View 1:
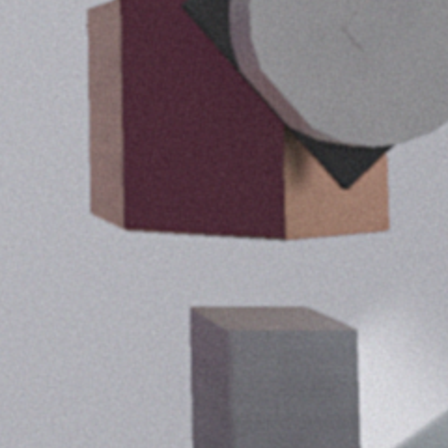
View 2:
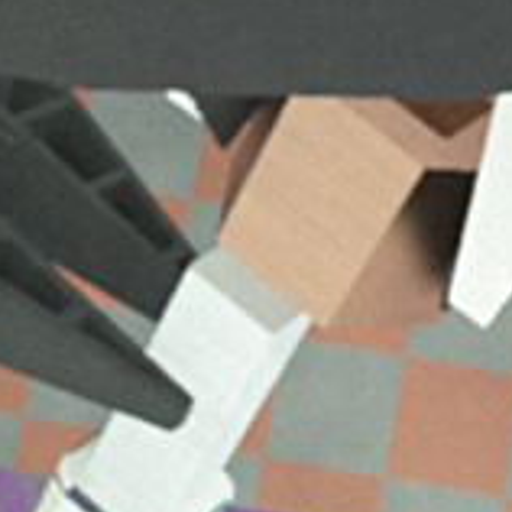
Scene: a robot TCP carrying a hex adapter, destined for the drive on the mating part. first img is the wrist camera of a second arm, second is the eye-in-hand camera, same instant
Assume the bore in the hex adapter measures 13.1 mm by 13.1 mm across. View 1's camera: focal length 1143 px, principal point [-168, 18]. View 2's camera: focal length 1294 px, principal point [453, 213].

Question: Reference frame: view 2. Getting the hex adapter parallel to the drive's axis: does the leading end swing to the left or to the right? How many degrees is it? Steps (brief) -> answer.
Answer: Leading end at [331, 242]
20 mm back along its center line: [410, 108]
If it were straight, that would be at [410, 108]
The difference has a component of 0.0 px to the left
At about 9.5 px/mm, that's 0.0 / 9.5 = 0.0 mm
Its tail end leans asin(0.0 / 20) = 0° that way
Final answer: 0 deg
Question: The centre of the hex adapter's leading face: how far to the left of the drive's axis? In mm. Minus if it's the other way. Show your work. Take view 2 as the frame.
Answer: Leading end at [331, 242], drive at [260, 279]
Gap along the axis ≈ 8.9 mm
Pushed straight on, it lands at [299, 296]
Its miss has a component of 42.1 px to the right
Scale that way ≈ 8.61 px/mm
Offset = 42.1 / 8.61 = 4.9 mm
Final answer: -4.9
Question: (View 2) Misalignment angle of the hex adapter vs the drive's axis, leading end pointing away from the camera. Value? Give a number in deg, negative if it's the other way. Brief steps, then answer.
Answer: If it were straight, the hex adapter would be seen about 55° from end-on
It's seen about 55° from end-on
Its tail end leans 55 - 55 = 0°
Final answer: 0
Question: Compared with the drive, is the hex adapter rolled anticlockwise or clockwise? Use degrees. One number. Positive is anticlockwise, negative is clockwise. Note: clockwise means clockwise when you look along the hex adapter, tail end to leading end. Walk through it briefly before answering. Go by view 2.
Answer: Across its leading end, its midline runs from [237, 167] to [427, 320]
Matched to the drive, that would run from [236, 167] to [428, 320]
So it's rolled about 0°
Final answer: 0
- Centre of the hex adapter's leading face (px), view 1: [230, 223]
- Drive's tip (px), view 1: [269, 317]
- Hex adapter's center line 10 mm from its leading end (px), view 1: [228, 127]
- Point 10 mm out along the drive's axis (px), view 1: [267, 217]
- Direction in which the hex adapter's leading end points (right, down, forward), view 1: [0.00, 1.00, -0.07]
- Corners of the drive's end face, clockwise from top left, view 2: [187, 266], [249, 227], [329, 292], [272, 336]
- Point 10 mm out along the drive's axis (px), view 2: [295, 218]
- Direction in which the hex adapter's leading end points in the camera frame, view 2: [-0.47, 0.72, 0.52]
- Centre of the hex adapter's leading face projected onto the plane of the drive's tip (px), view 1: [232, 309]
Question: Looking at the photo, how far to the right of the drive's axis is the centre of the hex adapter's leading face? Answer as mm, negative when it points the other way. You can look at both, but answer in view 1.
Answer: -3.6
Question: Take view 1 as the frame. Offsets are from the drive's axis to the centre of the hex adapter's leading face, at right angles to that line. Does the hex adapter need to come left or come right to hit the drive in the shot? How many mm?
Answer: Right, 3.6 mm
